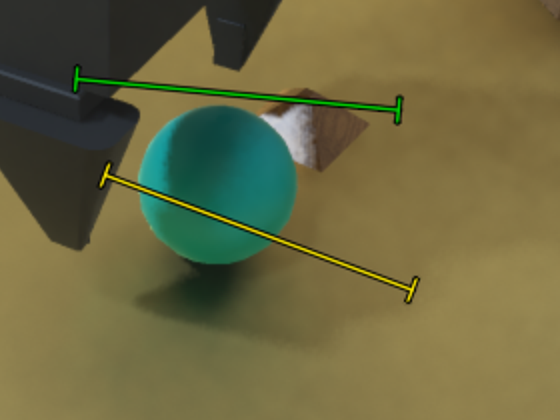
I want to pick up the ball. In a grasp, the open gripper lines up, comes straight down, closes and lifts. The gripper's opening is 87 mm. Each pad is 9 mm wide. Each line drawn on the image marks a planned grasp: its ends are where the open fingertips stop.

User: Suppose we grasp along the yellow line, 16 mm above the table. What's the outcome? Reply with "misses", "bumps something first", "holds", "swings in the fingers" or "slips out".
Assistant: holds
